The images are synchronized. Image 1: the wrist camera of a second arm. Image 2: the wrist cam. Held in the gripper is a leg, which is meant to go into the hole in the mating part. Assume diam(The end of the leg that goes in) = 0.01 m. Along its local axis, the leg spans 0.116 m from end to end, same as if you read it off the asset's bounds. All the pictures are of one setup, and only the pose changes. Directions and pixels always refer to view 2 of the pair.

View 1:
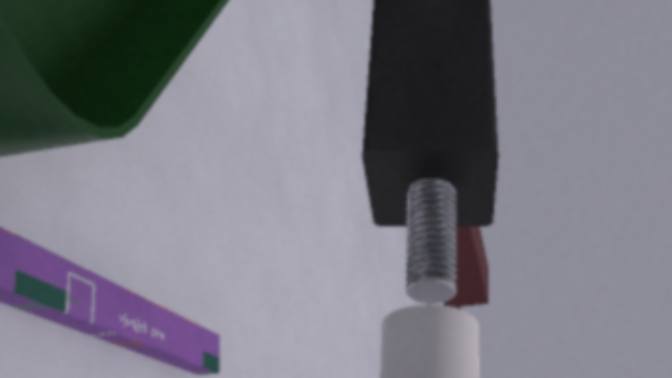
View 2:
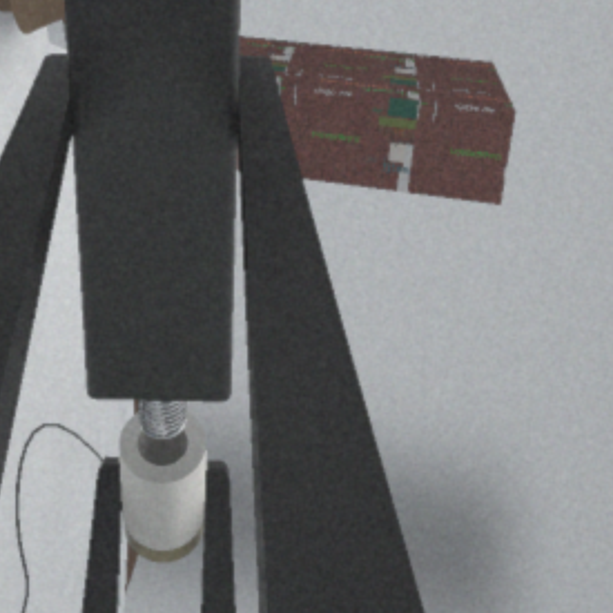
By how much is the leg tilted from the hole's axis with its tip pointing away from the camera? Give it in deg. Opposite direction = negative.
0
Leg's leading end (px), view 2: [162, 419]
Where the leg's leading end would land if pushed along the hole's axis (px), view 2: [163, 441]

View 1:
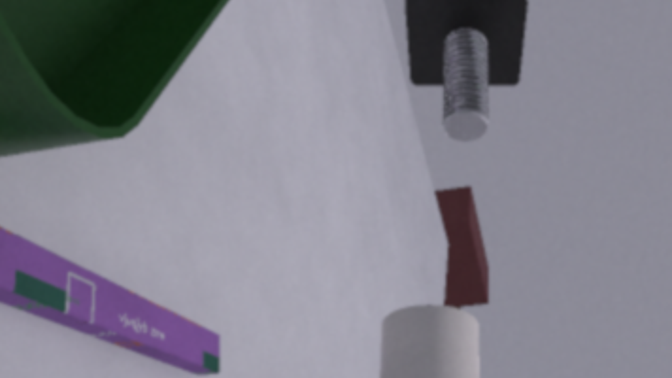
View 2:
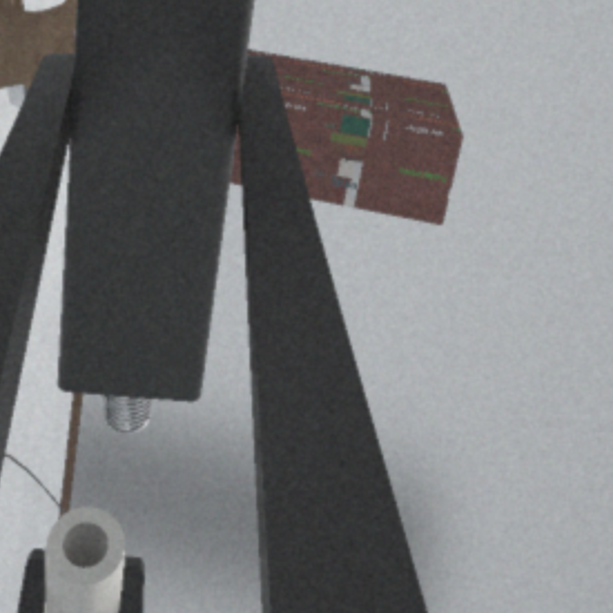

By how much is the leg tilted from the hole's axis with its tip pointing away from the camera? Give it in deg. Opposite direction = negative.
0
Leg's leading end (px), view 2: [126, 414]
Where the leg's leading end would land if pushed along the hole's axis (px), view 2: [116, 540]

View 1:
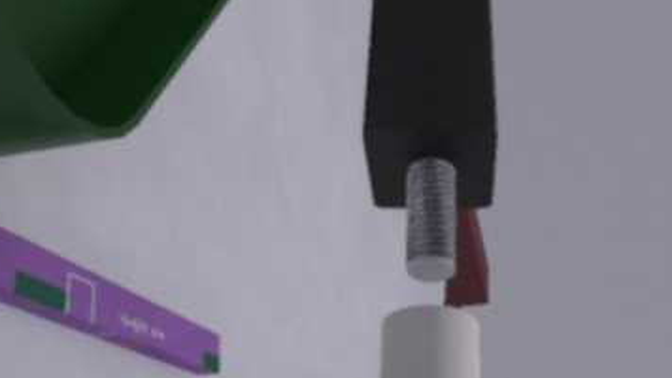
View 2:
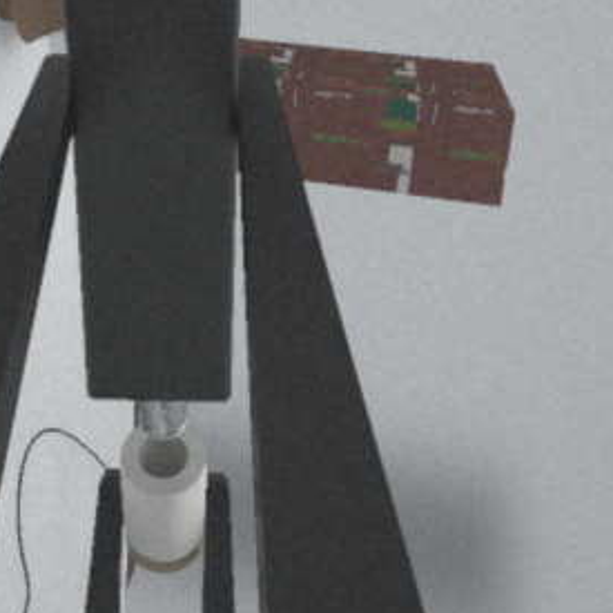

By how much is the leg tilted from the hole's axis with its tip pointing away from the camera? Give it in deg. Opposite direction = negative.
0
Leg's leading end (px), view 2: [162, 419]
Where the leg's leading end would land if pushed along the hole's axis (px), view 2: [163, 455]

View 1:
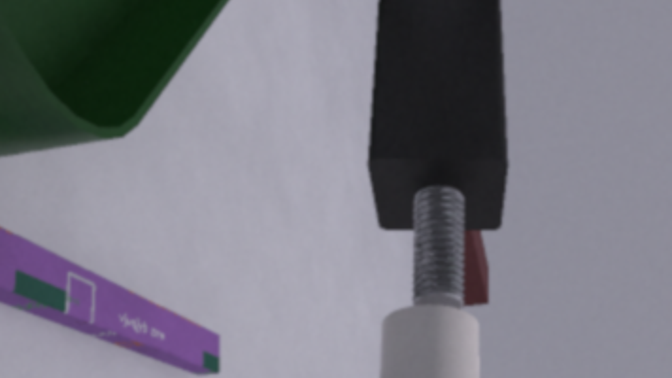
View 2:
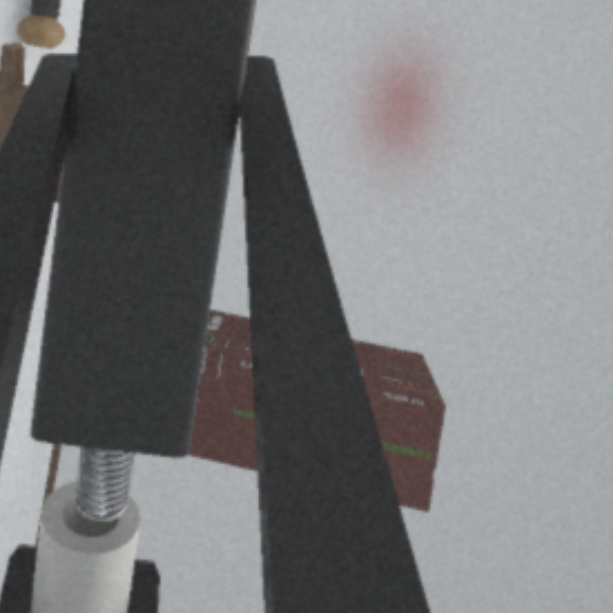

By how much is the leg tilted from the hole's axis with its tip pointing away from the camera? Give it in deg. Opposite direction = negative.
+3
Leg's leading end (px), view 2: [100, 501]
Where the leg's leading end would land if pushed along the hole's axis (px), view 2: [98, 519]
